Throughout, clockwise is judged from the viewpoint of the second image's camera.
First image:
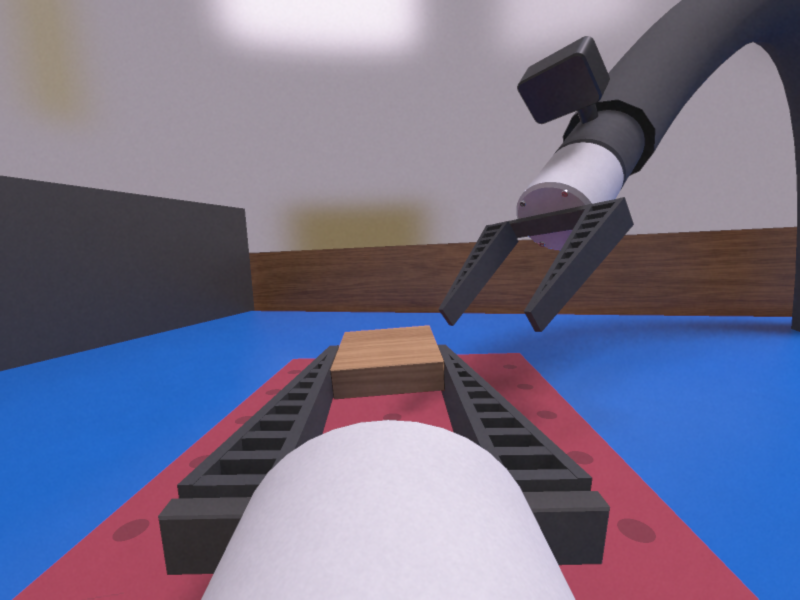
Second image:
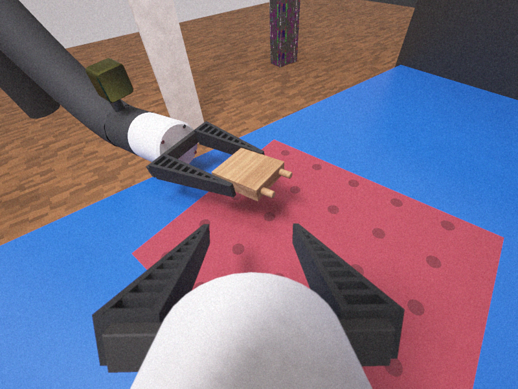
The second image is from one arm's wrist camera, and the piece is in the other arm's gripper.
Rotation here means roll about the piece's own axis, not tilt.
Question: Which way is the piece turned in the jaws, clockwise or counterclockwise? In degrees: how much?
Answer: 4.5 deg clockwise
